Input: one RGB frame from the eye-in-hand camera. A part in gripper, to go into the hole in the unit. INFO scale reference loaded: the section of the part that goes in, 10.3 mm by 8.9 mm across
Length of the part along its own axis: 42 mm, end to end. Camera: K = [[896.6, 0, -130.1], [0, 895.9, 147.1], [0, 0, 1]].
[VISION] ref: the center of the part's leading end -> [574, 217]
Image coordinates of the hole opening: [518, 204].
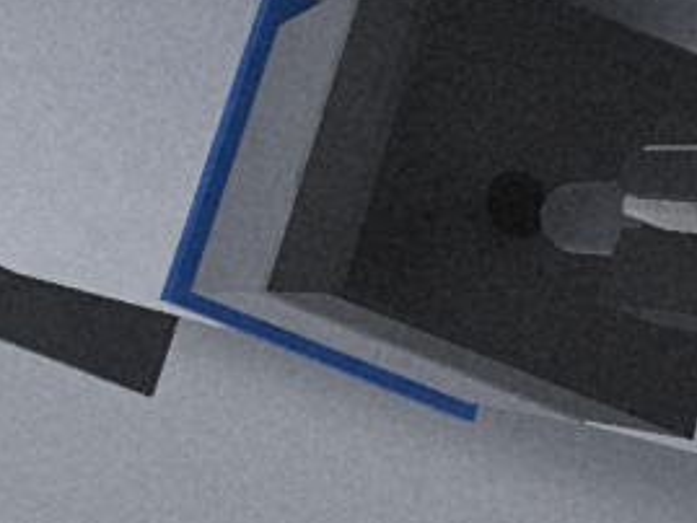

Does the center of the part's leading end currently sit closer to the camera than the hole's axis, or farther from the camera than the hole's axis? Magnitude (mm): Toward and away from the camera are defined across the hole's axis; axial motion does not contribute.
Farther, 2 mm
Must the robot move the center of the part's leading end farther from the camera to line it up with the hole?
No
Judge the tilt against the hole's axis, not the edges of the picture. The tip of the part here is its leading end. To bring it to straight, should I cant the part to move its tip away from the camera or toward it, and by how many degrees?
Tip toward the camera, 7°
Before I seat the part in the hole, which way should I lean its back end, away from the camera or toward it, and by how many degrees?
Away from the camera, by 7 degrees.
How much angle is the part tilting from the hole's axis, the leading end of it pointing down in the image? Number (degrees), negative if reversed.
-4
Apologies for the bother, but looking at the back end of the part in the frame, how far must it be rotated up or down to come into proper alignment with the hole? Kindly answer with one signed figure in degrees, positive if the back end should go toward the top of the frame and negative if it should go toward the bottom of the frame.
+4°
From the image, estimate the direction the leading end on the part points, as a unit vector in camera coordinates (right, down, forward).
[0.05, 0.07, 1.00]
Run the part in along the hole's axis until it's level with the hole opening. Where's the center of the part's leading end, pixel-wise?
[537, 220]
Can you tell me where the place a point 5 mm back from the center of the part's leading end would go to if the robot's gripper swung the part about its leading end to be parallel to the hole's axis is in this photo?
[608, 215]
